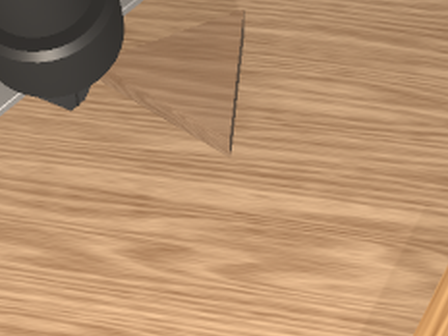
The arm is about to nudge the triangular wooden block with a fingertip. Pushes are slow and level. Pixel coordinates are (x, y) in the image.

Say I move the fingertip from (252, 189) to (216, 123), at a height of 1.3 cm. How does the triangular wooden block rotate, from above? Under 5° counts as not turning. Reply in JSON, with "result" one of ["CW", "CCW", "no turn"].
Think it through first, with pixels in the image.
In the image, it goes mostly up.
The center of mass is at (191, 79).
The push's line passes through the center of mass.
Pushing up, through the center of mass, slides it with almost no turn.
Answer: {"result": "no turn"}
